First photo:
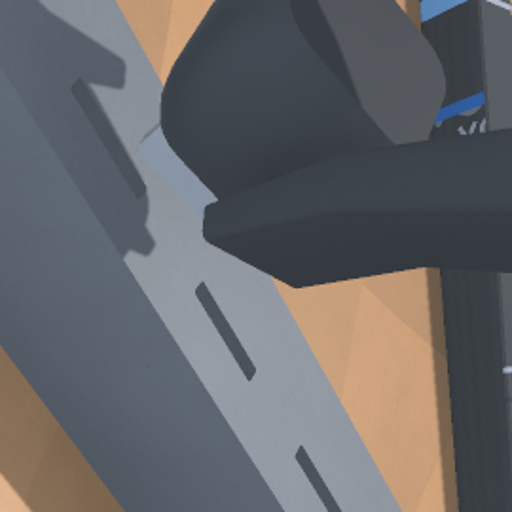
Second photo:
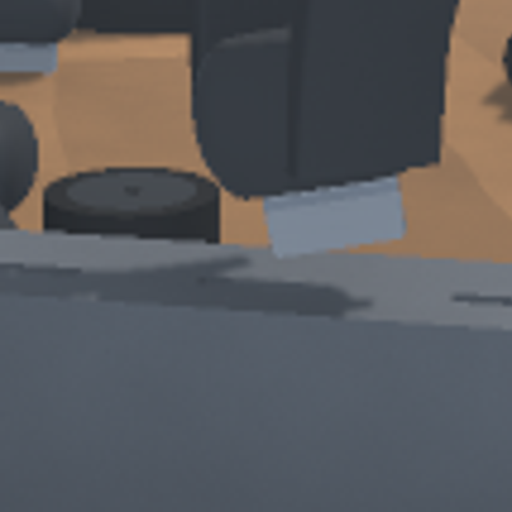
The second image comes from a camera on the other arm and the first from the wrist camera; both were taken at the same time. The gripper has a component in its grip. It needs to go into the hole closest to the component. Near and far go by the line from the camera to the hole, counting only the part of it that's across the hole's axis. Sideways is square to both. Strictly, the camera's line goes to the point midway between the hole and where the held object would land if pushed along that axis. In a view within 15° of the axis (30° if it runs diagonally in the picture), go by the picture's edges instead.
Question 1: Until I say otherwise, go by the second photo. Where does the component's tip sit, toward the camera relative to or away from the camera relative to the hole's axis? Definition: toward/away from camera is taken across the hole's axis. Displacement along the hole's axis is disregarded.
Toward

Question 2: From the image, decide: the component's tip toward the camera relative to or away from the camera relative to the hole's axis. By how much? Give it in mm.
2.9 mm toward
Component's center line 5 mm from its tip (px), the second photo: [334, 210]
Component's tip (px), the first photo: [182, 190]

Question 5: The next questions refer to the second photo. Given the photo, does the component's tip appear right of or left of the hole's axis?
Right

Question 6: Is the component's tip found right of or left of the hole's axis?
Right
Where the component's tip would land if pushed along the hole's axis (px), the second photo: [339, 291]

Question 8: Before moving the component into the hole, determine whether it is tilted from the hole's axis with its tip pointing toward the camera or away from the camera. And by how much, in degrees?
6 degrees toward
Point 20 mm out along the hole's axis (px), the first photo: [228, 78]
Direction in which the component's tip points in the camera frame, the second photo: [0.17, 0.98, 0.14]

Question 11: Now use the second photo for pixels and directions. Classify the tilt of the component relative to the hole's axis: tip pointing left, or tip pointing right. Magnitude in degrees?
11 degrees right
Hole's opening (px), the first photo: [110, 140]
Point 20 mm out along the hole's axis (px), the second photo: [265, 146]
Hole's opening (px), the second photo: [264, 284]
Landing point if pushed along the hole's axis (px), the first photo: [145, 205]

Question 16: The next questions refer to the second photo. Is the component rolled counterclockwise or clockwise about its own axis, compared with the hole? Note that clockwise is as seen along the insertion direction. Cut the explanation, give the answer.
Counterclockwise

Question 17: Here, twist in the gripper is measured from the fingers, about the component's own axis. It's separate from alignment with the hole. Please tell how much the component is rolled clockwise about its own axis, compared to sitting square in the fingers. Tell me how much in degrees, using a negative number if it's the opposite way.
30
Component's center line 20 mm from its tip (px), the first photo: [297, 100]
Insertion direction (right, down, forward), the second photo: [-0.04, 0.97, 0.22]
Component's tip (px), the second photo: [340, 245]
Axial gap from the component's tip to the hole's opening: 6.7 mm
